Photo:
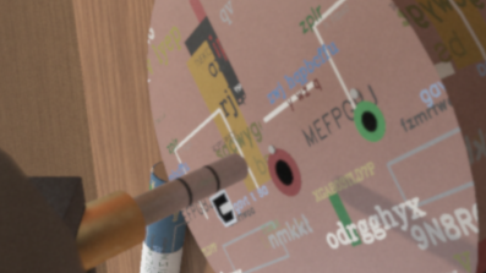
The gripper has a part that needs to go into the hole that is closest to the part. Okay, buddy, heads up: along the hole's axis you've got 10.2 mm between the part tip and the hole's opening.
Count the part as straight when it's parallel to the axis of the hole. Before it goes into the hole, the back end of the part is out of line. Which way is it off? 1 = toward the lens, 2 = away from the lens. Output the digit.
1
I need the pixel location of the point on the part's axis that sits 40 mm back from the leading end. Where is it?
[84, 237]
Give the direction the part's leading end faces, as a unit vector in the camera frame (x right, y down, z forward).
[0.71, -0.36, 0.61]
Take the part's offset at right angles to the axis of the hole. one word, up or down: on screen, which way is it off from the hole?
up
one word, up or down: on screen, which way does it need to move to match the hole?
down
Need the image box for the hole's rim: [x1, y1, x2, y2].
[275, 159, 293, 186]
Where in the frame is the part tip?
[241, 164]
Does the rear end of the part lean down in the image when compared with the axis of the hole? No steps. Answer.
yes
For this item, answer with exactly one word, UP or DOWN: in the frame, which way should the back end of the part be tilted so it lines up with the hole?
UP
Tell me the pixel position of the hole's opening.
[284, 172]
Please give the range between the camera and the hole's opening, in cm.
16.1 cm
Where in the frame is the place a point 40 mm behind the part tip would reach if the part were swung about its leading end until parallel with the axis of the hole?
[75, 233]
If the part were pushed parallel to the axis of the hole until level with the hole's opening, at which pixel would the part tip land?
[276, 150]
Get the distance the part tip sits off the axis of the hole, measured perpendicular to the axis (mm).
5 mm
